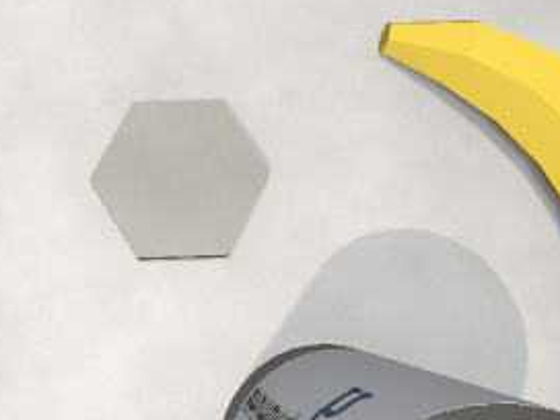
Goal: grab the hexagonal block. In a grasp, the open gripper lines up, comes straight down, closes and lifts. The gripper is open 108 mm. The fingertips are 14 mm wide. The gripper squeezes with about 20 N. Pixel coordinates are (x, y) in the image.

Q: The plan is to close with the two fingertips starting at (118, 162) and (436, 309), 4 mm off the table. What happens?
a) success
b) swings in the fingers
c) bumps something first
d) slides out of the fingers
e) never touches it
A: c
